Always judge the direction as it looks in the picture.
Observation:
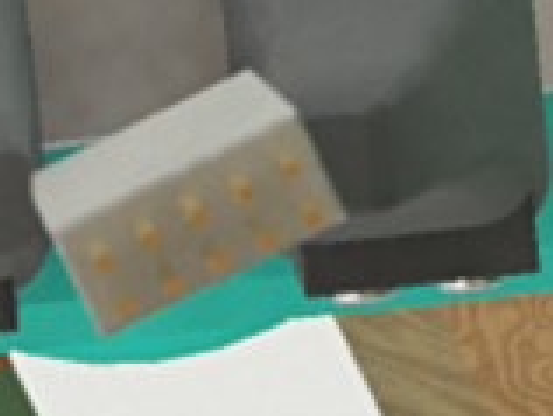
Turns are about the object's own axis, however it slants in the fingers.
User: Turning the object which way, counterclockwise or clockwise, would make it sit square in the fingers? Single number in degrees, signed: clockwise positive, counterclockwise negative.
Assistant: 19
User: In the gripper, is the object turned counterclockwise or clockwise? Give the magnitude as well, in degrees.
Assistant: counterclockwise, 19°
